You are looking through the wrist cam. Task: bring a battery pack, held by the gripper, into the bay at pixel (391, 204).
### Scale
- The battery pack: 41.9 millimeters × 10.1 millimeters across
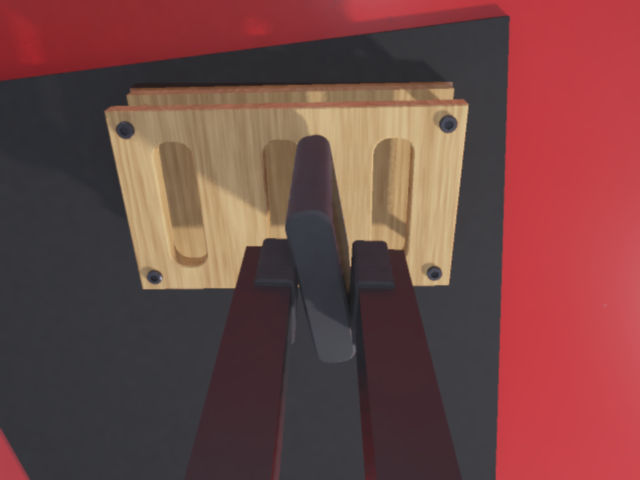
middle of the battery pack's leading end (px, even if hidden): (323, 198)
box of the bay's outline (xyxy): [370, 138, 413, 264]
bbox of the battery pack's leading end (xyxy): [299, 136, 346, 254]
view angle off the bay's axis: 26°
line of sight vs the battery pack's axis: 25°
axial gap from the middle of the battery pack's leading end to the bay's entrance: 3.9 mm
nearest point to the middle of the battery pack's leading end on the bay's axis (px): (392, 210)
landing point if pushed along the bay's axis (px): (323, 193)
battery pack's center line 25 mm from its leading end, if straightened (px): (323, 236)

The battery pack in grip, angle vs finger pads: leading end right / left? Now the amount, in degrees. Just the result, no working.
0°

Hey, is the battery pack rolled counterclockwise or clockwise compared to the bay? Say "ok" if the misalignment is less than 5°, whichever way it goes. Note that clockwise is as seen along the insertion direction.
counterclockwise

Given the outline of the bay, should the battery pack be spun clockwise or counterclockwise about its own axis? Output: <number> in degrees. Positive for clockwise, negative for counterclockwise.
+9

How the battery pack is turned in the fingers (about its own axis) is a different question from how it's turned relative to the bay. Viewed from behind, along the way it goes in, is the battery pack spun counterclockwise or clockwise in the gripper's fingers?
counterclockwise

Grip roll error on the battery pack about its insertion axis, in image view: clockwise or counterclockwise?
counterclockwise

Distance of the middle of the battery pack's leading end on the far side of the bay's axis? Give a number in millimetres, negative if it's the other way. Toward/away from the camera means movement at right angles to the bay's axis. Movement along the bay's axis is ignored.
-6.8

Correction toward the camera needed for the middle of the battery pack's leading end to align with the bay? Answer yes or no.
no
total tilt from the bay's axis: 0°
